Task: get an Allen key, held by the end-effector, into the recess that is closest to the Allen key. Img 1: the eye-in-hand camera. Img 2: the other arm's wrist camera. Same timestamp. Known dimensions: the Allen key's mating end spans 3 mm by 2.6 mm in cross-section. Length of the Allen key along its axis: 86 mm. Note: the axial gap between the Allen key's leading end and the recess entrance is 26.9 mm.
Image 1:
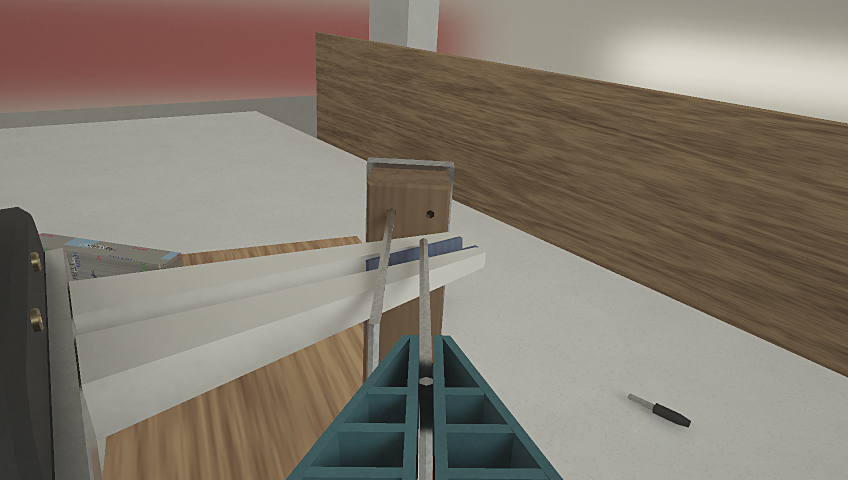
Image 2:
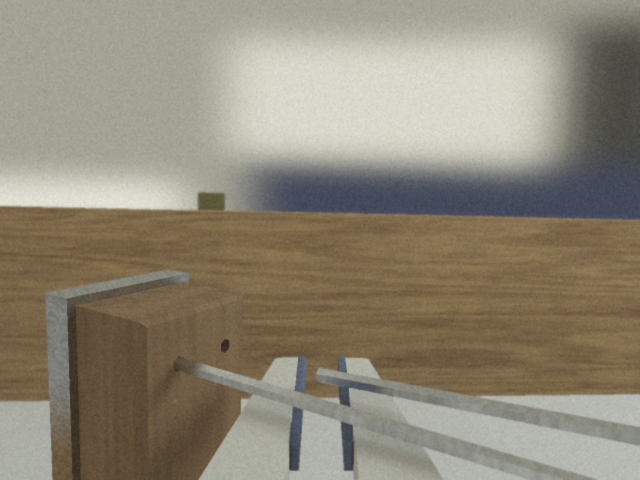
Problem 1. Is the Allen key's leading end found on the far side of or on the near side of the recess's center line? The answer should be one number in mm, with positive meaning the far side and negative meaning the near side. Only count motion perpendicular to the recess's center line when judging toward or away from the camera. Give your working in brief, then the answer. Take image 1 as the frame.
Image 1: tip at [423, 241], recess at [430, 214]
Image 2: tip at [319, 374], recess at [225, 345]
Let g be the gap along the axis, d the offset away from image 1's camera, and s the offset to the right in image 1
s ≈ -2.4 mm
In image 1 it looks 8.9 mm out along the axis: 0.35 g + 0.94 d + 0.02 s = 8.9
In image 2 it looks 19.6 mm out along the axis: 0.78 g + 0.3 d + 0.55 s = 19.6
Solving: g = 27.0 mm, d = -0.5 mm
Answer: -0.5

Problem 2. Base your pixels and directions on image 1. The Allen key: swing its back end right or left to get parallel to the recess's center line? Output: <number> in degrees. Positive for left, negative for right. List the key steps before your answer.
Tip at [423, 241]
50 mm back along its center line: [424, 308]
If it were straight, that would be at [423, 320]
The difference has a component of 1.6 px right
At about 4.03 px/mm, that's 1.6 / 4.03 = 0.4 mm
Its back end leans asin(0.4 / 50) = 0° that way
Answer: 0

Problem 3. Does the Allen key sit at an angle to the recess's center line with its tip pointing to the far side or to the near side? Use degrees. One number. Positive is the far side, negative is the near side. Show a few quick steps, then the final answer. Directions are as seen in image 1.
Tip at [423, 241]
50 mm back along its center line: [424, 308]
If it were straight, that would be at [423, 320]
The difference has a component of 11.1 px to the near side
At about 3.52 px/mm, that's 11.1 / 3.52 = 3.2 mm
Its back end leans asin(3.2 / 50) = 4° that way, so its tip points to the far side
Answer: 4

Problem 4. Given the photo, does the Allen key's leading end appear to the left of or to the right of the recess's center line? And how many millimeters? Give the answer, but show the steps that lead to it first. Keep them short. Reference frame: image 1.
Tip at [423, 241], recess at [430, 214]
Gap along the axis ≈ 26.9 mm
Pushed straight in, it lands at [423, 213]
Its miss has a component of 6.5 px left
Scale that way ≈ 2.7 px/mm
Offset = 6.5 / 2.7 = 2.4 mm
Answer: Left, 2.4 mm
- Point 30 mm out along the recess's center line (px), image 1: [431, 246]
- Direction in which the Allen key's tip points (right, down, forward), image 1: [-0.01, -0.33, 0.94]
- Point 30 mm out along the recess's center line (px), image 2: [338, 375]
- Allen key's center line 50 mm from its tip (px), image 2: [597, 428]
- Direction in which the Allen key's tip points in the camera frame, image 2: [-0.85, -0.04, 0.52]
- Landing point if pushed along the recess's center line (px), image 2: [218, 347]
